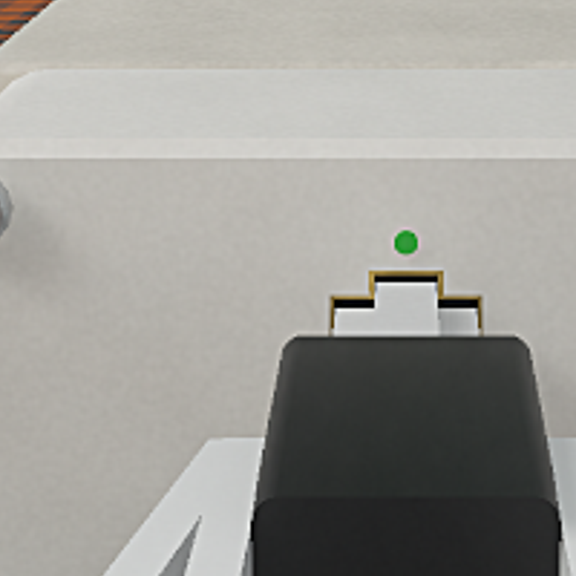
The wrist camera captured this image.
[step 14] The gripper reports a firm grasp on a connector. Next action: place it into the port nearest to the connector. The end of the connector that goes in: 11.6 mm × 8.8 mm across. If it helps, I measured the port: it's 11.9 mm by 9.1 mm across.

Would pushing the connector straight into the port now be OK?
Yes. It's lined up and straight, so slide it straight in.
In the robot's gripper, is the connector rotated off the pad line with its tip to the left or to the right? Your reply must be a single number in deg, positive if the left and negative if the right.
0
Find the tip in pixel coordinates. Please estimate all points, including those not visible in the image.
(406, 344)
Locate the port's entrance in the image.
(406, 339)
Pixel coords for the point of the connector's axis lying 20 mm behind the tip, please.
(406, 437)
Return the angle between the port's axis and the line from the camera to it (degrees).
19
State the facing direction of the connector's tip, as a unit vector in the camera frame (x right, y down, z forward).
[0.00, -0.27, 0.96]
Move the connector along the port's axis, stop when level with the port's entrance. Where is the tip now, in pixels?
(406, 338)
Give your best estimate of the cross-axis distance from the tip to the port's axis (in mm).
0
